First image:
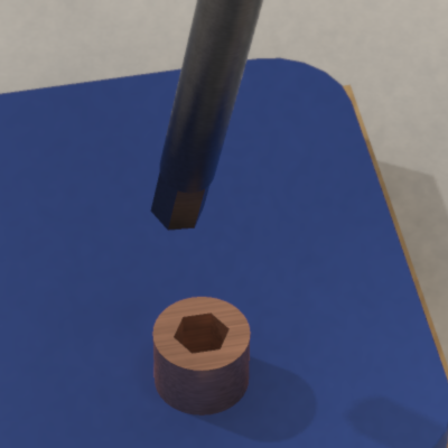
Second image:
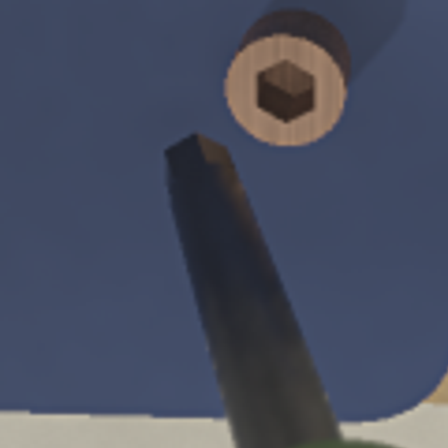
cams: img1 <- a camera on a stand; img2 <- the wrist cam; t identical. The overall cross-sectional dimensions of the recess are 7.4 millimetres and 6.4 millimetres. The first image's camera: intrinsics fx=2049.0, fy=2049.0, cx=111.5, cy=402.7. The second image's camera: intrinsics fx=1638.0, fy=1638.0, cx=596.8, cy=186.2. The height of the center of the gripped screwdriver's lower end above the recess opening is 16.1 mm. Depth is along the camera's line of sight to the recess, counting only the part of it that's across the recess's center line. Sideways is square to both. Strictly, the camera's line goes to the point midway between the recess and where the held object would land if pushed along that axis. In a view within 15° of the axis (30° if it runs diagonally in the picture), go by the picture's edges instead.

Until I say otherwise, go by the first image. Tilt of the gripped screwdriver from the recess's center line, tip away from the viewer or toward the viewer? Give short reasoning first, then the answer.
If it were straight, the gripped screwdriver would be seen about 44° from end-on
It's seen about 31° from end-on
Its rear end leans 44 - 31 = 13° toward the viewer, so its tip points away from the viewer
Final answer: Away
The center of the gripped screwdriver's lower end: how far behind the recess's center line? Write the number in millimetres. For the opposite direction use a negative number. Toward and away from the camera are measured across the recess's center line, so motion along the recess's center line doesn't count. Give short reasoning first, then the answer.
The first image: tip at (176, 210), recess at (201, 333)
The second image: tip at (196, 163), recess at (285, 91)
Let g be the gap along the axis, d the offset away from the first image's camera, and s the offset to the right in the first image
s ≈ -3.0 mm
In the first image it looks 15.4 mm out along the axis: 0.65 g + 0.76 d + 0.01 s = 15.4
In the second image it looks -6.1 mm across the axis (right is positive): -0.99 d - 0.1 s = -6.1
Solving: g = 16.2 mm, d = 6.5 mm
Final answer: 6.5
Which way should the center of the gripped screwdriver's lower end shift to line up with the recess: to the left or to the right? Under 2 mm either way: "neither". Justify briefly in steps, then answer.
Tip at (176, 210), recess at (201, 333)
Gap along the axis ≈ 16.1 mm
Pushed straight in, it lands at (178, 296)
Its miss has a component of 22.8 px to the left
Scale that way ≈ 7.67 px/mm
Offset = 22.8 / 7.67 = 3.0 mm
Final answer: Right
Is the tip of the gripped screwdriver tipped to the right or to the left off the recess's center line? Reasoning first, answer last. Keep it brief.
Tip at (176, 210)
30 mm back along its center line: (211, 75)
If it were straight, that would be at (173, 26)
The difference has a component of 36.7 px to the right
At about 8.86 px/mm, that's 36.7 / 8.86 = 4.1 mm
Its rear end leans asin(4.1 / 30) = 8° that way, so its tip points to the left
Final answer: Left
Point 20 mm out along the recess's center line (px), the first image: (201, 225)
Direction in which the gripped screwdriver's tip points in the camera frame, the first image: [-0.10, 0.42, 0.90]
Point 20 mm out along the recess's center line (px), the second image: (262, 166)
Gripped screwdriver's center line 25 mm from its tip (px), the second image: (226, 254)
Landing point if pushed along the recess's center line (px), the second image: (220, 104)
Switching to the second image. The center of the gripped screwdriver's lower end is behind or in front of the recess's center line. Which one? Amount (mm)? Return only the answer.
3.9 mm behind
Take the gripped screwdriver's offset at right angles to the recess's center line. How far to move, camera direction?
3.9 mm toward the camera.
